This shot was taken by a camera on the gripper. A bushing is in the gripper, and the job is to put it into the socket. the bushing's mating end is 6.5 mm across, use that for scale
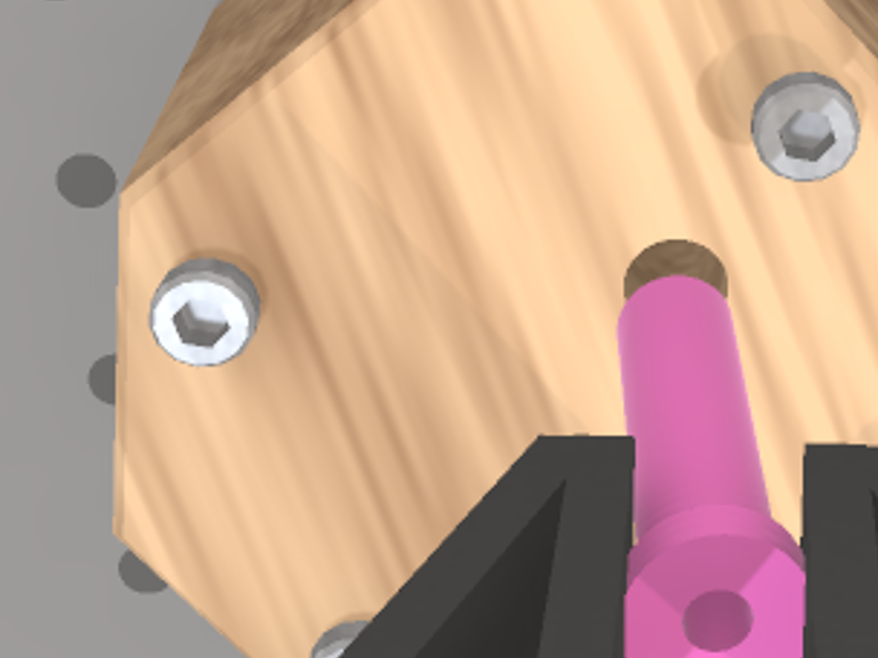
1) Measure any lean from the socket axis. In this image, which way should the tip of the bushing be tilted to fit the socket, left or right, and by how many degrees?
Right, 3.5 degrees
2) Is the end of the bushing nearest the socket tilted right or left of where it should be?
left
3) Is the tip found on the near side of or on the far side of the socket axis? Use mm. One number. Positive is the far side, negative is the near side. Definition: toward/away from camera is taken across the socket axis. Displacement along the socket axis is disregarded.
-6.5
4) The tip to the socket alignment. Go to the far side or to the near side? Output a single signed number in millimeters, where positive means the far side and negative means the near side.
+6.5
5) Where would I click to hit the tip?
(675, 328)
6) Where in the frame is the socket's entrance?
(675, 286)
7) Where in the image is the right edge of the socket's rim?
(728, 284)
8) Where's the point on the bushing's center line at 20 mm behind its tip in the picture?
(711, 576)
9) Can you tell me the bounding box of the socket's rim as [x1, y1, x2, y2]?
[623, 239, 728, 333]
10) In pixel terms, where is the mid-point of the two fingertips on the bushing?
(717, 531)
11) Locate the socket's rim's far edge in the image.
(677, 333)
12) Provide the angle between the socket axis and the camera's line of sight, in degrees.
31.3°
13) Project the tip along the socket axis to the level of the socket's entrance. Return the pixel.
(670, 193)
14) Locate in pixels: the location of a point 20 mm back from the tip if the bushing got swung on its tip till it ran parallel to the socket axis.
(684, 577)
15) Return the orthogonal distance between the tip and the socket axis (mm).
6.5 mm
